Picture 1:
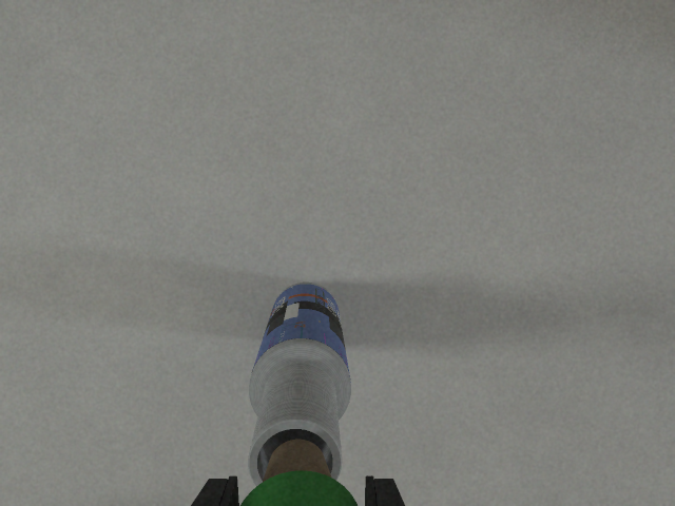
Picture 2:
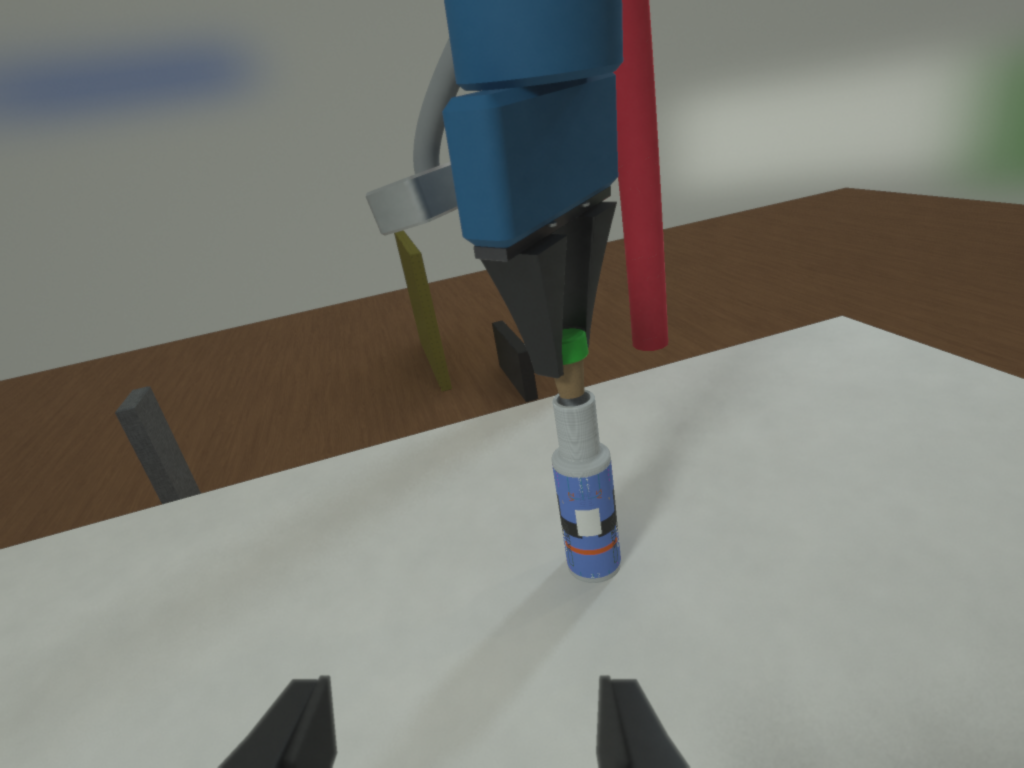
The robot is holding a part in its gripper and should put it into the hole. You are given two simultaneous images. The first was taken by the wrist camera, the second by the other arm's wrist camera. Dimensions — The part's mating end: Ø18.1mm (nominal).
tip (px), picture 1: (297, 466)
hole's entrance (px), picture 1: (295, 463)
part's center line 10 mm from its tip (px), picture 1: (297, 492)
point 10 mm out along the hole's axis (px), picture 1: (293, 491)
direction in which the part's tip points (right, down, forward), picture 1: [-0.10, -0.09, 0.99]
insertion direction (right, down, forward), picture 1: [-0.05, -0.17, 0.98]
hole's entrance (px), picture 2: (573, 398)
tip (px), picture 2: (571, 393)
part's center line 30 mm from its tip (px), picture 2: (563, 342)
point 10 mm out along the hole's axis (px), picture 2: (571, 382)
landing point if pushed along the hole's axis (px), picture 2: (572, 397)
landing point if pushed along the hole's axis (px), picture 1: (297, 459)

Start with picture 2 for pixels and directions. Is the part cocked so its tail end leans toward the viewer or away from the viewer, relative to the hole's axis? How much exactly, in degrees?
away, 5°

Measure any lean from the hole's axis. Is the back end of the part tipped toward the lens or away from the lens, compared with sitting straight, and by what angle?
Away from the lens, 5°

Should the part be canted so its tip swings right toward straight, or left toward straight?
Left

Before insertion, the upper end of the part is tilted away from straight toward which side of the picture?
Left

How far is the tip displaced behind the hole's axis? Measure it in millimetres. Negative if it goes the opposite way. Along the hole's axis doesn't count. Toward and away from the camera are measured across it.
1.0

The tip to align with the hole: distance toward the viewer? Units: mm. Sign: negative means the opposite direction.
1.0

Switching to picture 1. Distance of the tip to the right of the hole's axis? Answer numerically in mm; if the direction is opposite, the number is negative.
0.5
